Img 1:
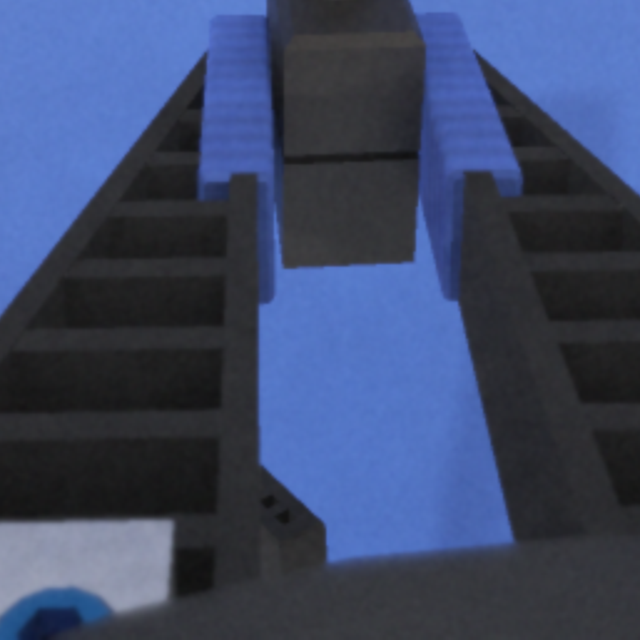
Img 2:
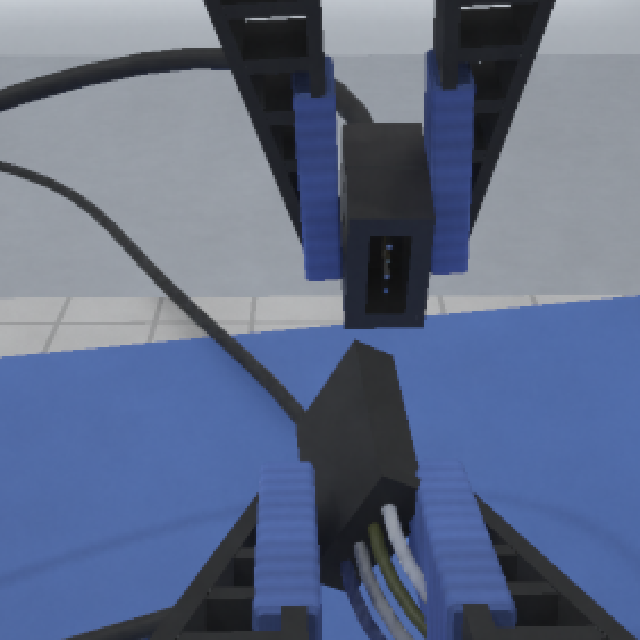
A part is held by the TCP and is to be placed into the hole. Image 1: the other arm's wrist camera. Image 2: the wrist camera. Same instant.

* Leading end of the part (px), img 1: (261, 493)
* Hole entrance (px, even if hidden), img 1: (335, 195)
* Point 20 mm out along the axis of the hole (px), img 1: (331, 352)
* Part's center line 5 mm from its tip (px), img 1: (265, 536)
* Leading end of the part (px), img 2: (343, 390)
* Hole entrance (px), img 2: (387, 276)
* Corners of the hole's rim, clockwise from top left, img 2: (369, 236), (412, 236), (405, 313), (365, 314)
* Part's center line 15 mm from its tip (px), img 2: (356, 469)
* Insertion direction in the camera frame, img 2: [-0.03, -0.72, 0.69]
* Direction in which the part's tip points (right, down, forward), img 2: [-0.08, -0.58, 0.81]
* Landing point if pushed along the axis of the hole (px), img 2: (335, 231)
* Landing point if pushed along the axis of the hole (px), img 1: (261, 254)
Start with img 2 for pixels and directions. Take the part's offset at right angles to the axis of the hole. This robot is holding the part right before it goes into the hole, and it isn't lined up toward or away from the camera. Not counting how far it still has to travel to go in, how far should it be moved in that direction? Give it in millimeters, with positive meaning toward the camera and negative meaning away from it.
-9 mm
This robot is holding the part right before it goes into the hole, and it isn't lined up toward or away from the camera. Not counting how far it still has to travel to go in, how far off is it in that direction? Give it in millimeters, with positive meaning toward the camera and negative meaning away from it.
+9 mm
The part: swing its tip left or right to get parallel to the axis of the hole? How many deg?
4° right
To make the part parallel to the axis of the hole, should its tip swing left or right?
Right
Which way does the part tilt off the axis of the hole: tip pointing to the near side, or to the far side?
Far side
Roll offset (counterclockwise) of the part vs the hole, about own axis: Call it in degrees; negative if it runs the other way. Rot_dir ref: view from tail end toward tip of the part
-29
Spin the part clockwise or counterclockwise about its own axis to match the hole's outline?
Counterclockwise
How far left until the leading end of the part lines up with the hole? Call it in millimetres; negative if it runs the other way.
-7
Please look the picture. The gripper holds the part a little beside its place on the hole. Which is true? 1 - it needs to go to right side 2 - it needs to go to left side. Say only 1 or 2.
1
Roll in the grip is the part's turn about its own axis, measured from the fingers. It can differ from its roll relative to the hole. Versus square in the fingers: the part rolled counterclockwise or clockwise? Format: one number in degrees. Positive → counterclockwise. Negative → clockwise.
-29
